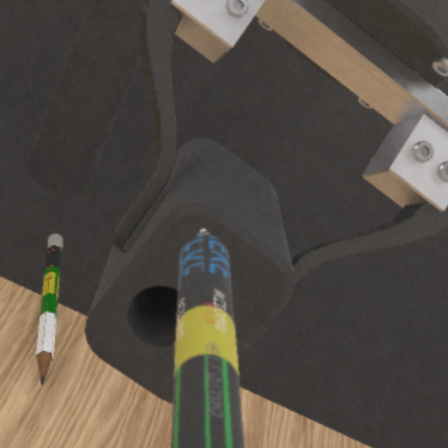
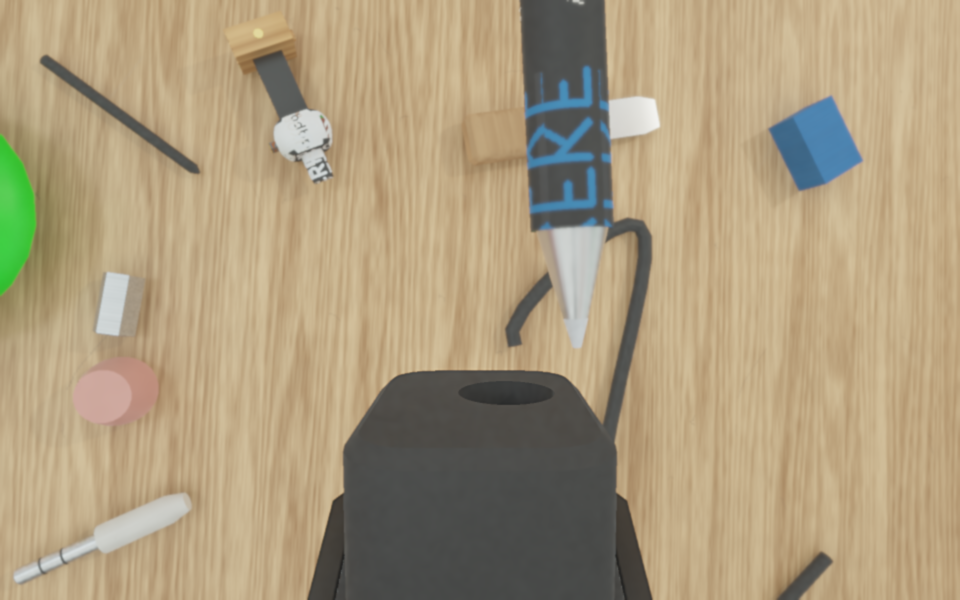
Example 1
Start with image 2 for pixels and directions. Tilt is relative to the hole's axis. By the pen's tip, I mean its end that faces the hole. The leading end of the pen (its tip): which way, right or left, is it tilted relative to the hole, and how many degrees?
Right, 3°
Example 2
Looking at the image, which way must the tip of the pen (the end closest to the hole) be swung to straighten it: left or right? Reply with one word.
left
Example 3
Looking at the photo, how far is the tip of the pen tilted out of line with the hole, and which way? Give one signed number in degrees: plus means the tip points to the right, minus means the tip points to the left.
3°
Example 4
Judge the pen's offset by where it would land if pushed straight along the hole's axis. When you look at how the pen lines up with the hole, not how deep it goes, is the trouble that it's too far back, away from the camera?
No
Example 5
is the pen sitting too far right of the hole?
yes
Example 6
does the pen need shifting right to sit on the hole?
no
